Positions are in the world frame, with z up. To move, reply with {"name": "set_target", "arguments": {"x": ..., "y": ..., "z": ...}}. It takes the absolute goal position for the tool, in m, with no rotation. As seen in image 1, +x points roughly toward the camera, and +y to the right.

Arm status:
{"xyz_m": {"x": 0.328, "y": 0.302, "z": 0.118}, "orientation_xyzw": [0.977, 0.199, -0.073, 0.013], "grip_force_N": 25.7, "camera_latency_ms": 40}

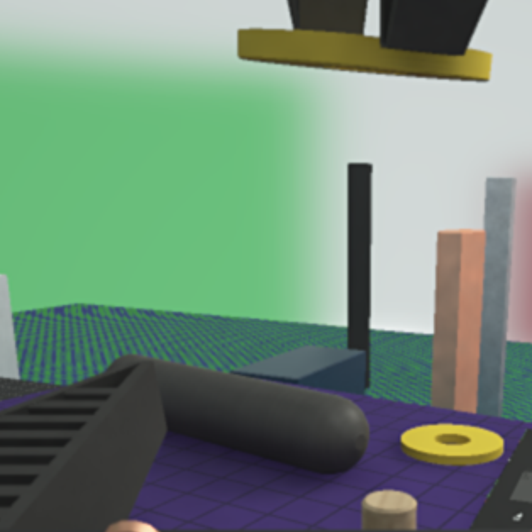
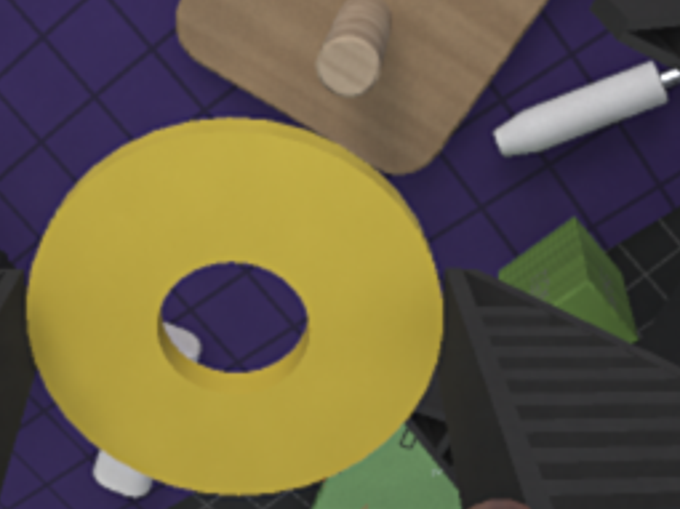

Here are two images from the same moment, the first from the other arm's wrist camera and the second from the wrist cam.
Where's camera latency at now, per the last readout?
40 ms

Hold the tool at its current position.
{"name": "set_target", "arguments": {"x": 0.328, "y": 0.302, "z": 0.118}}

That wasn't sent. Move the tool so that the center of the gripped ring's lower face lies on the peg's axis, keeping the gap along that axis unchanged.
{"name": "set_target", "arguments": {"x": 0.330, "y": 0.307, "z": 0.118}}
